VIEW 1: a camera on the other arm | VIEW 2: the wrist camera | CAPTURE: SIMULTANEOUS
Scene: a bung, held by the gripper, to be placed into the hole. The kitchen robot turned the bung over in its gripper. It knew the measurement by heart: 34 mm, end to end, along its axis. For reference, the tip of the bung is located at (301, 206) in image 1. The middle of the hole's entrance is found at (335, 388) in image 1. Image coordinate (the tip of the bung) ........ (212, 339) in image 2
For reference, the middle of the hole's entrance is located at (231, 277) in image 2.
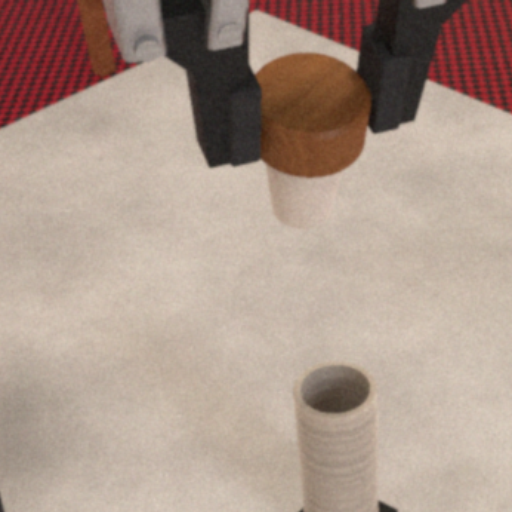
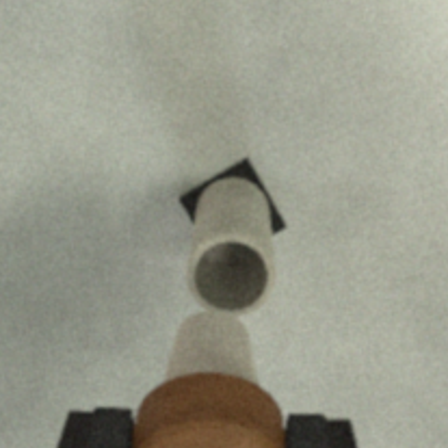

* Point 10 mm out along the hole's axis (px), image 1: (333, 361)
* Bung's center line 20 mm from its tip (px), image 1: (306, 143)
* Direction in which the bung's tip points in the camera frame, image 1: [-0.07, 0.48, 0.87]
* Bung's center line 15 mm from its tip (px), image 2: (210, 394)
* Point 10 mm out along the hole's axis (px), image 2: (230, 291)
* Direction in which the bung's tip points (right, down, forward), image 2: [0.01, -0.69, 0.73]
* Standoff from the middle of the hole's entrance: 54.1 mm
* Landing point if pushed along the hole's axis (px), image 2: (219, 247)
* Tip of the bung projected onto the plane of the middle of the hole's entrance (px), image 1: (313, 374)

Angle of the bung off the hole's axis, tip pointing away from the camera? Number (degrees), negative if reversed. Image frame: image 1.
14

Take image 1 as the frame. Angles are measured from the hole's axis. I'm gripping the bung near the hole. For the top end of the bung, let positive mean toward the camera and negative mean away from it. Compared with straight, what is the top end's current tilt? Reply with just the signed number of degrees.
14

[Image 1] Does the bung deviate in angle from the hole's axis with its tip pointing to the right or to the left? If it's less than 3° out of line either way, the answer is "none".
Left

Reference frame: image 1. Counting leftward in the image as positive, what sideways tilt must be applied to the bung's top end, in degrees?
6°

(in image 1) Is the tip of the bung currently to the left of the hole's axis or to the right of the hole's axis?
Left

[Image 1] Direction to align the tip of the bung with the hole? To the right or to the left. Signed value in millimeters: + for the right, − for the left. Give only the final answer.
5.7

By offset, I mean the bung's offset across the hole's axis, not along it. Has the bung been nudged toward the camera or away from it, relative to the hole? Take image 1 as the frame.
Away from it

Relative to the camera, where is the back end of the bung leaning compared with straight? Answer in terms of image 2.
Away from the camera

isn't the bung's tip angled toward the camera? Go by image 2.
yes
